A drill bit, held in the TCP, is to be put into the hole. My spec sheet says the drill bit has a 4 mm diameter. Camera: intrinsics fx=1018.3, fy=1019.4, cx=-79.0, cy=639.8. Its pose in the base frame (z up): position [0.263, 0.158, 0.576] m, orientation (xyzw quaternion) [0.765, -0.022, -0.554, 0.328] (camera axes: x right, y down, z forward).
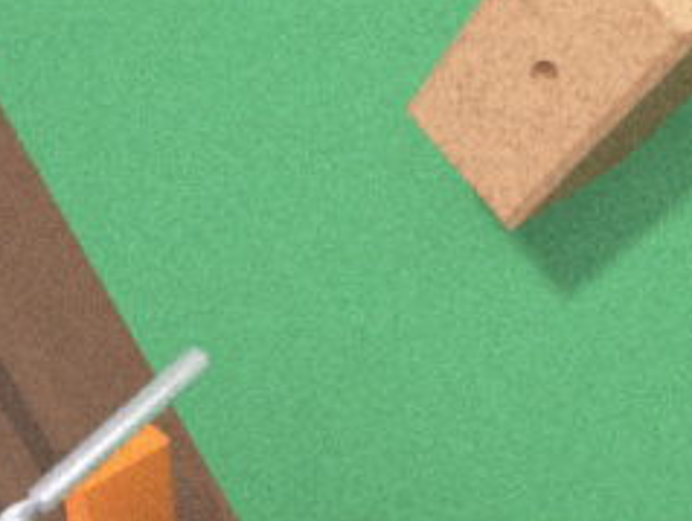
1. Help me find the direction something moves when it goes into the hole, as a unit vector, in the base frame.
[0.00, 0.00, -1.00]
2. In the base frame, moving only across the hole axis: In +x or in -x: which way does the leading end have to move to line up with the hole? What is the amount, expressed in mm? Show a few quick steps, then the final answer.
Move down in the image ≈ -8.7 mm, along [0.37, -0.93, 0.00]
Move away from the camera ≈ 3.6 mm, along [-0.93, -0.37, 0.00]
x: -8.7 × 0.37 + 3.6 × -0.93 = -6.6 mm
Answer: -x, 6.6 mm
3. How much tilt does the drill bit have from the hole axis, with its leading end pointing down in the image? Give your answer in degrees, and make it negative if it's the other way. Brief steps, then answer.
Leading end at [201, 357]
30 mm back along its center line: [35, 504]
If it were straight, that would be at [15, 471]
The difference has a component of 39.6 px down in the image
At about 7.84 px/mm, that's 39.6 / 7.84 = 5.1 mm
Its back end leans asin(5.1 / 30) = 10° that way, so its leading end points up in the image
Answer: -10
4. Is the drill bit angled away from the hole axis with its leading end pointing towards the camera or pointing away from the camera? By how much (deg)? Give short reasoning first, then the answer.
If it were straight, the drill bit would be seen about 59° from end-on
It's seen about 62° from end-on
Its back end leans 62 - 59 = 3° away from the camera, so its leading end points towards the camera
Answer: Towards, 3°
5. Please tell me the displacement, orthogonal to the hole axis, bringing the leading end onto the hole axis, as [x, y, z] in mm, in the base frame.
[-6.5, 6.8, 0.0]
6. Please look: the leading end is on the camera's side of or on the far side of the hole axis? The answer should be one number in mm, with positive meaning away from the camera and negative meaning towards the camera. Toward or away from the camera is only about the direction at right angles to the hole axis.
-3.6
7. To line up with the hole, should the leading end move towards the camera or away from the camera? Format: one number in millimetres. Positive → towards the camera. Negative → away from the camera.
-3.6
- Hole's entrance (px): [543, 77]
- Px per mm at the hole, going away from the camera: 6.6
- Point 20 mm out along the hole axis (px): [441, 138]
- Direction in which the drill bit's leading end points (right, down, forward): [0.74, -0.66, 0.11]
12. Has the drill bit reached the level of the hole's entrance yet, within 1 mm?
No
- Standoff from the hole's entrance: 71.2 mm
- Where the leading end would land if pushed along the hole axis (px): [590, 120]
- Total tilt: 10°
